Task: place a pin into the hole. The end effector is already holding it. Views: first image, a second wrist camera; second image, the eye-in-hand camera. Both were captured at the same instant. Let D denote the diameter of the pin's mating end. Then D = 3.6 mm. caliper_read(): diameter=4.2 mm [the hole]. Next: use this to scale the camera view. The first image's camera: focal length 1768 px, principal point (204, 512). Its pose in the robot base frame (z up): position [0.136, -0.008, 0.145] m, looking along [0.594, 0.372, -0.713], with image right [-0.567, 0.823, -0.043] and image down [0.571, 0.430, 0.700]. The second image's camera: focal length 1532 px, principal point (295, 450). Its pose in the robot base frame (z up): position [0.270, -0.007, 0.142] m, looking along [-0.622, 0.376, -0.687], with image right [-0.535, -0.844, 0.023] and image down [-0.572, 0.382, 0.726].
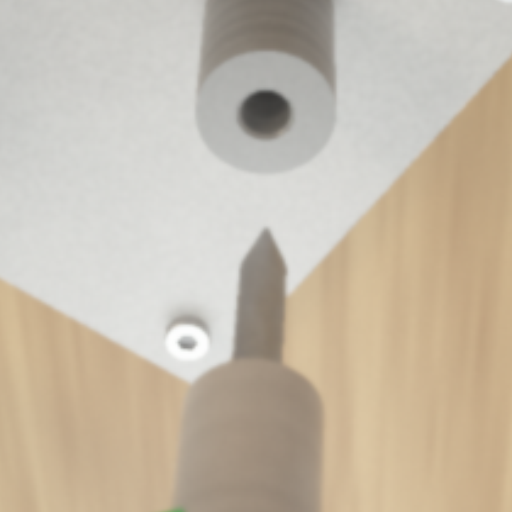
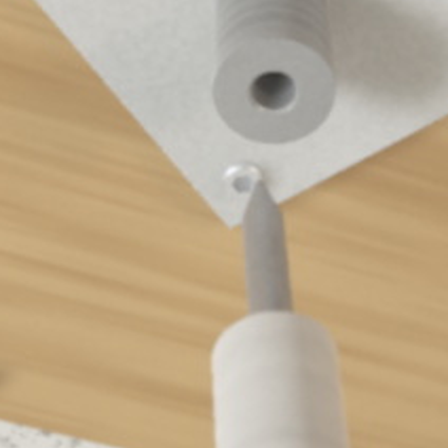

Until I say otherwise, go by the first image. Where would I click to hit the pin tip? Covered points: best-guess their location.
(266, 230)
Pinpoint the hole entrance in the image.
(265, 114)
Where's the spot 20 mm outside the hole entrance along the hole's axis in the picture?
(260, 260)
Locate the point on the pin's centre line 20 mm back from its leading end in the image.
(254, 391)
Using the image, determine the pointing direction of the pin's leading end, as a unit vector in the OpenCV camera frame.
[0.06, -0.67, 0.74]
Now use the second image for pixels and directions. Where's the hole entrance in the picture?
(274, 92)
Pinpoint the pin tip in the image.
(259, 181)
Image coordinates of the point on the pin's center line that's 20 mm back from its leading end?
(272, 335)
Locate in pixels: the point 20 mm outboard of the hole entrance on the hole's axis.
(277, 226)
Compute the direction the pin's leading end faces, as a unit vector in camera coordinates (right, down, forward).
[-0.07, -0.72, 0.69]
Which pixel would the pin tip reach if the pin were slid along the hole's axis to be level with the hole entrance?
(258, 90)
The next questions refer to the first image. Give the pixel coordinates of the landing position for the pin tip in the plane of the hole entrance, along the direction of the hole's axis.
(269, 129)
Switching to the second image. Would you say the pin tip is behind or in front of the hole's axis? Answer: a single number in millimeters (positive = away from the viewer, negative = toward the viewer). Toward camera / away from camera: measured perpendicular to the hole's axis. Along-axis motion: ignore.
-0.3
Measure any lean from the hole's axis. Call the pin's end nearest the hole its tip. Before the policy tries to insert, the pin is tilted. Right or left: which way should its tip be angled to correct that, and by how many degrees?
Right, 3 degrees
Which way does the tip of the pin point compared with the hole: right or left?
Left
